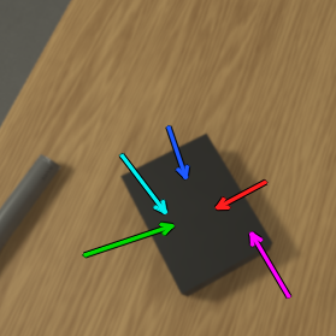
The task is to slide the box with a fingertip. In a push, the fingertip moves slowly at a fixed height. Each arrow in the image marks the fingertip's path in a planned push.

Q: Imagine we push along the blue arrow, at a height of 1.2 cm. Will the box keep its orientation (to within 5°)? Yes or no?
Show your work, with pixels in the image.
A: The push goes from (168, 127) to (185, 177).
In the image, it goes mostly down.
The center of mass is at (197, 214).
The push's line passes through the center of mass.
Pushing down, through the center of mass, slides it with almost no turn.
Answer: Yes
